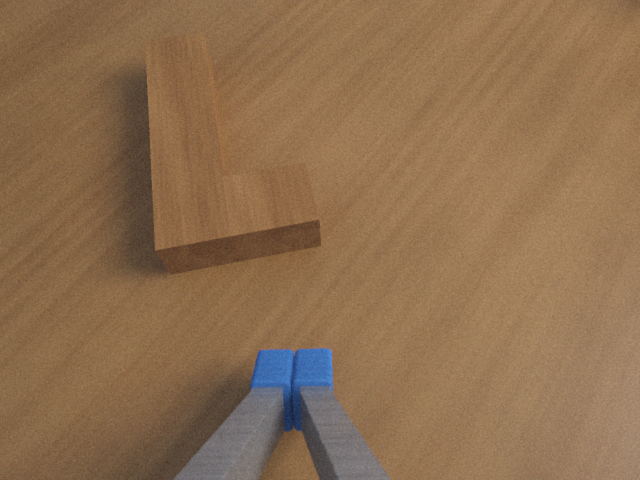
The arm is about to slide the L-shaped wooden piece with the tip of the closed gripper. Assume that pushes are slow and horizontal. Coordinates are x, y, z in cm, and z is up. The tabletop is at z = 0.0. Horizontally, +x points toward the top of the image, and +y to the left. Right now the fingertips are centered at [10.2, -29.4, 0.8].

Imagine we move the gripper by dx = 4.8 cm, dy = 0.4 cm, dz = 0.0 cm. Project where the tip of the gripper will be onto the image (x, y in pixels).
[285, 212]

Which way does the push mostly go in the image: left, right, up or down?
up

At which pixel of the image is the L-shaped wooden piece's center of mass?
[206, 156]

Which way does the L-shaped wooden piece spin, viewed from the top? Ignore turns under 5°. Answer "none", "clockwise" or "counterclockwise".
counterclockwise
